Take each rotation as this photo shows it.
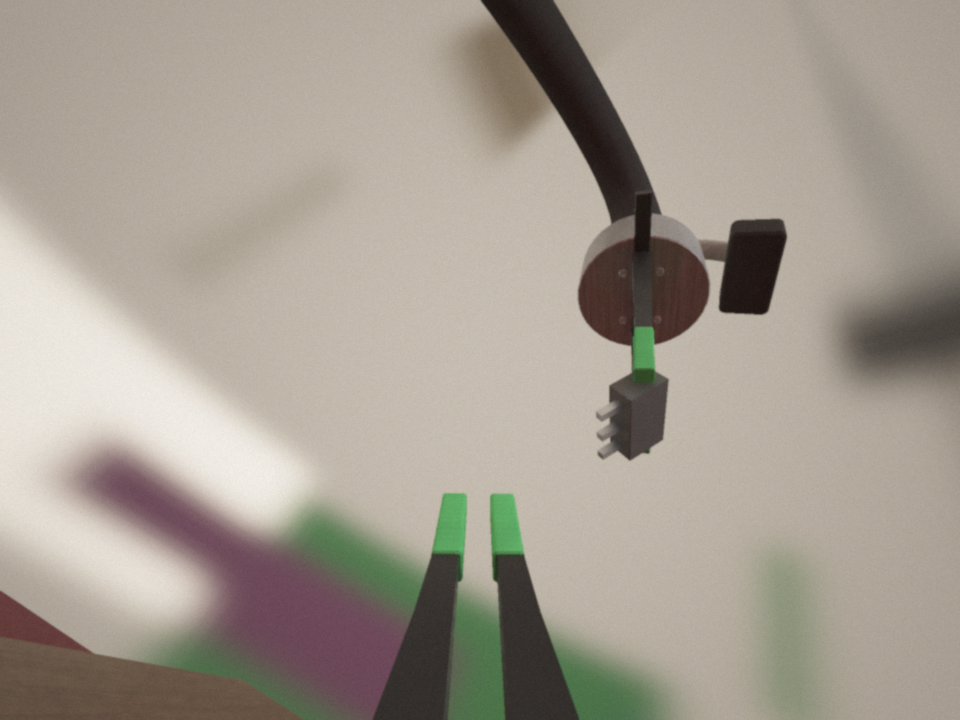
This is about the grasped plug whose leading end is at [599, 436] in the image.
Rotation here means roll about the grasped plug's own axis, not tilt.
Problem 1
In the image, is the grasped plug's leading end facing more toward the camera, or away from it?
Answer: Toward
